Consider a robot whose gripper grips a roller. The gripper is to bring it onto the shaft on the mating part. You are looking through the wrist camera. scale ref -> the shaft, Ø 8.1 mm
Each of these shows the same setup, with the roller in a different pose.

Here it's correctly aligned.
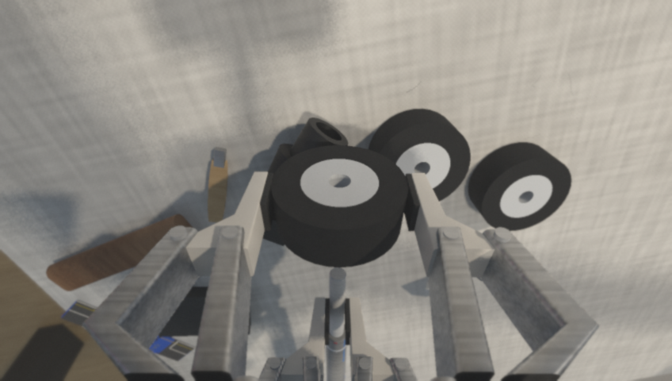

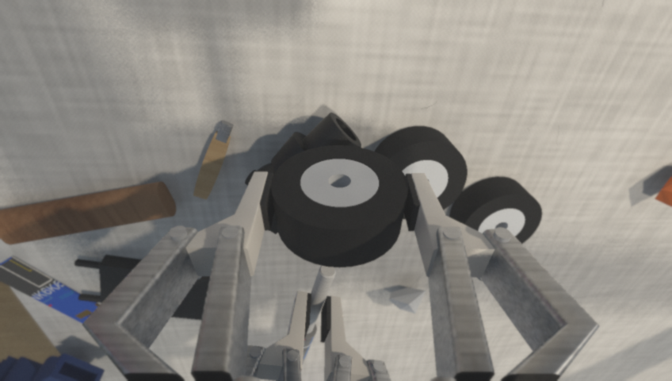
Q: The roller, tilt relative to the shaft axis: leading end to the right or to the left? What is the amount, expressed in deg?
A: 13.3° right
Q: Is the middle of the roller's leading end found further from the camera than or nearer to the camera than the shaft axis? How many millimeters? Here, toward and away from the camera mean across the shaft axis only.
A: 2.4 mm nearer
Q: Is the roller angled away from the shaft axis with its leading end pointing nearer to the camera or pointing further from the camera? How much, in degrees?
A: 4.1° further
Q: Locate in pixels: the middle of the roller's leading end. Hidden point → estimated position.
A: (338, 218)

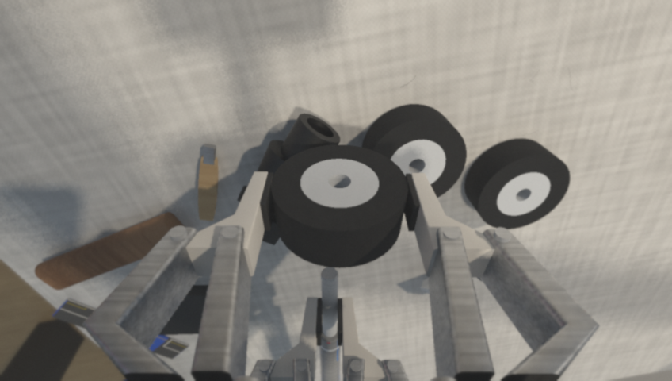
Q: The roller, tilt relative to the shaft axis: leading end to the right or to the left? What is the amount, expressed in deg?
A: 0.0°
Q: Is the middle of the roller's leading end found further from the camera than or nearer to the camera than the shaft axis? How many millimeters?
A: 2.8 mm further
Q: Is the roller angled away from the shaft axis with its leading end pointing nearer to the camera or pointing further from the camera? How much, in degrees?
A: 0.0°
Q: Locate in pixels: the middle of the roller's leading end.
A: (338, 218)

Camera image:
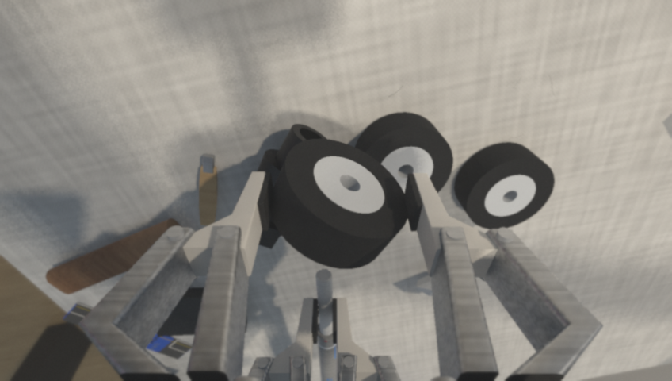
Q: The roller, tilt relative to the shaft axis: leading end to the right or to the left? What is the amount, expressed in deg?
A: 24.7° left
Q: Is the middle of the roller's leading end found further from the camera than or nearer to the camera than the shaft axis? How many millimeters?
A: 1.4 mm nearer
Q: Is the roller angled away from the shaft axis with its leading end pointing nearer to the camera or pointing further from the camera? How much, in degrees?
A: 3.7° further
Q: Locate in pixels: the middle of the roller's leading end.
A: (329, 216)

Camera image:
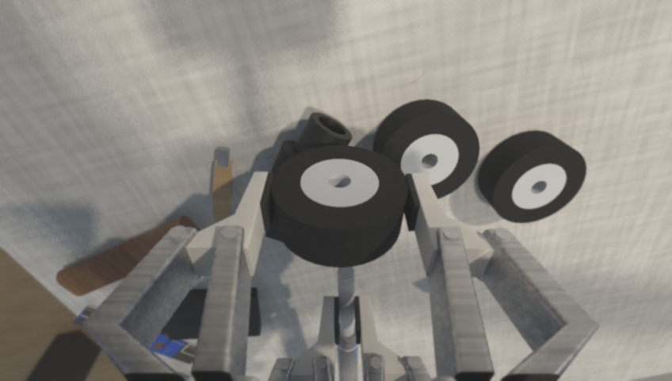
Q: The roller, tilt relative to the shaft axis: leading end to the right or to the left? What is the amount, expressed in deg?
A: 2.4° left
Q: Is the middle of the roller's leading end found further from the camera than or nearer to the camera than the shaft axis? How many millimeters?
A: 1.5 mm further
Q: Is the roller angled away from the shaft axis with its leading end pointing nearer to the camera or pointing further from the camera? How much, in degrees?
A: 0.1° further
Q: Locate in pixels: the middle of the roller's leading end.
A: (338, 218)

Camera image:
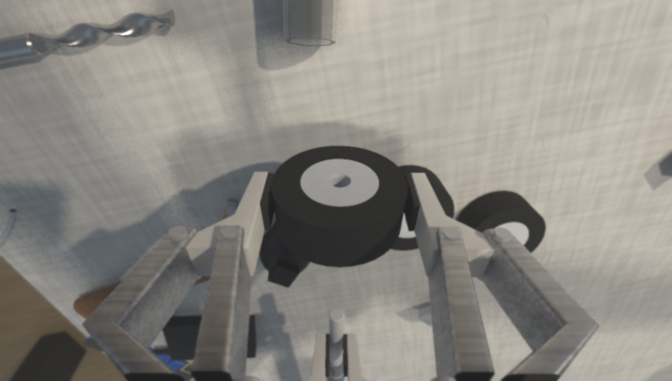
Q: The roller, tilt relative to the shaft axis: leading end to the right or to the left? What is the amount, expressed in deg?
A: 0.2° left
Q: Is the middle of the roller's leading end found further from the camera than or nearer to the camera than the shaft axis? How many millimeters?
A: 0.0 mm
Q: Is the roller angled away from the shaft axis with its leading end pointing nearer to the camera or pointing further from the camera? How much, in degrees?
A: 0.0°
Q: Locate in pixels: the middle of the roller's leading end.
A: (338, 219)

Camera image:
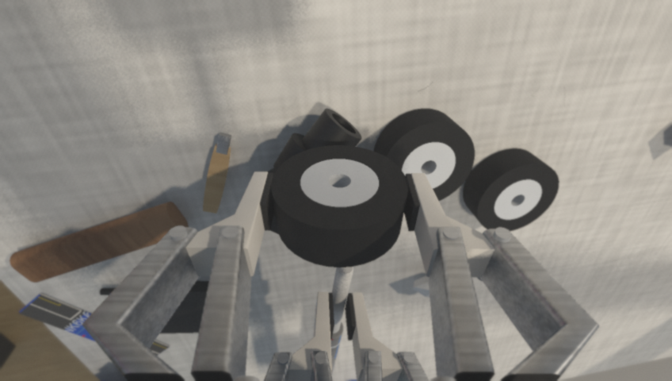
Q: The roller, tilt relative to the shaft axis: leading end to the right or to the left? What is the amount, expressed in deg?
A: 6.1° right
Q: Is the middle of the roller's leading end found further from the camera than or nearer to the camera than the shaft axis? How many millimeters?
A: 2.1 mm nearer
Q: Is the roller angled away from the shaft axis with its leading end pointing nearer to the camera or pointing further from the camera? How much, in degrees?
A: 1.5° further
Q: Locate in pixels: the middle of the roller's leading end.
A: (338, 218)
